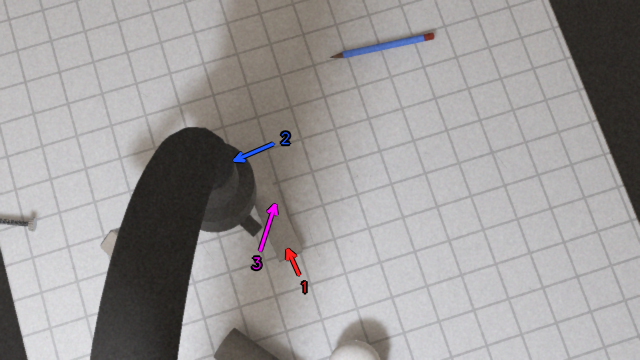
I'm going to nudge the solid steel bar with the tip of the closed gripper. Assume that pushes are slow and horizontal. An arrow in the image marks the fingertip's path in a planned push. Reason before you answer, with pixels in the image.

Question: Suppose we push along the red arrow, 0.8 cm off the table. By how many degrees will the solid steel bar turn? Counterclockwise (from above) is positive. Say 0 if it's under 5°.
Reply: Center of mass: [266, 201]
Path: [298, 274] to [287, 250]
The line of the push goes through the center of mass.
That leaves almost no lever to turn it.
Answer: 0
